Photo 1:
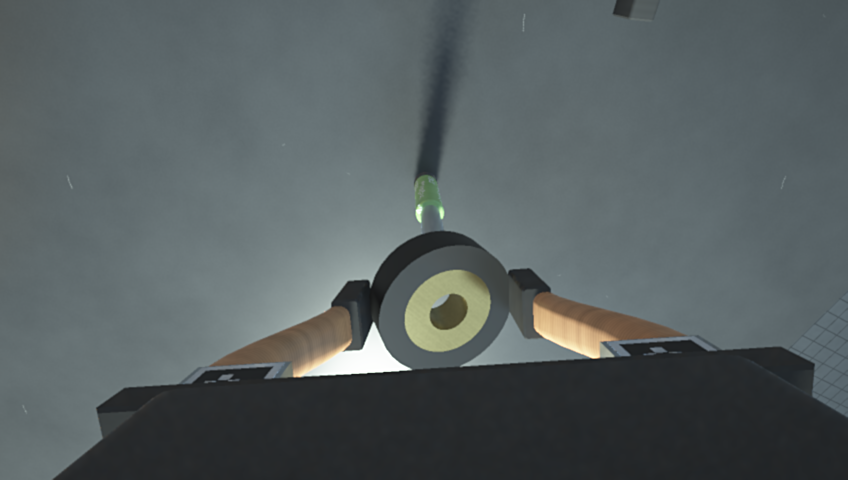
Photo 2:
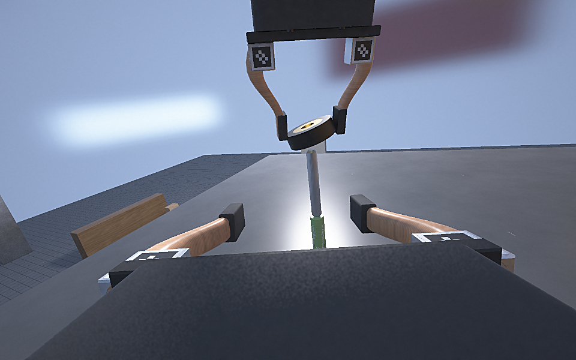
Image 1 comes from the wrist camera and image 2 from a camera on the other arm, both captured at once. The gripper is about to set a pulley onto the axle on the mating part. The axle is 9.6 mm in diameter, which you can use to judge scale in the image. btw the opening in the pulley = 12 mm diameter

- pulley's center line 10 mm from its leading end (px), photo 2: (308, 129)

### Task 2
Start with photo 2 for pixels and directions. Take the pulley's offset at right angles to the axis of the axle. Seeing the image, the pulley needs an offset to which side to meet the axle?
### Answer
The left

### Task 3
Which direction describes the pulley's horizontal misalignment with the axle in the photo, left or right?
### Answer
Right

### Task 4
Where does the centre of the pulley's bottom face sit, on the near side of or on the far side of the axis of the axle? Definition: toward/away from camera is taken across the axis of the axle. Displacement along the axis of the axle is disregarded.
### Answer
far side

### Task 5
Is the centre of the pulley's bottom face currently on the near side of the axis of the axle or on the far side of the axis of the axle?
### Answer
far side
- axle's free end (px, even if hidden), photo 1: (439, 277)

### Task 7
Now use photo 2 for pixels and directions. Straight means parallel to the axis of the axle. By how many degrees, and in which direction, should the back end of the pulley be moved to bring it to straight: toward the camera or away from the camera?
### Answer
4°, away from the camera
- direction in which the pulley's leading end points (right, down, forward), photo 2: [0.41, 0.85, 0.34]
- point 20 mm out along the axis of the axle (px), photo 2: (308, 126)
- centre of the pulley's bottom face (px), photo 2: (313, 139)
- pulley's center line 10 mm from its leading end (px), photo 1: (445, 307)
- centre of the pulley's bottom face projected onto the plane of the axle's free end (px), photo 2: (313, 149)
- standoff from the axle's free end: 8.4 mm
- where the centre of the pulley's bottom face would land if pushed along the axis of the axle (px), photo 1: (431, 278)
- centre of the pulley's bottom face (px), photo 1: (433, 291)
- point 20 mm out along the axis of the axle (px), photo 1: (444, 310)
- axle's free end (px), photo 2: (311, 149)

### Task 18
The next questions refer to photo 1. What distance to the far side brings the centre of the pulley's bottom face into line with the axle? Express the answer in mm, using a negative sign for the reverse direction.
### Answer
-0.1
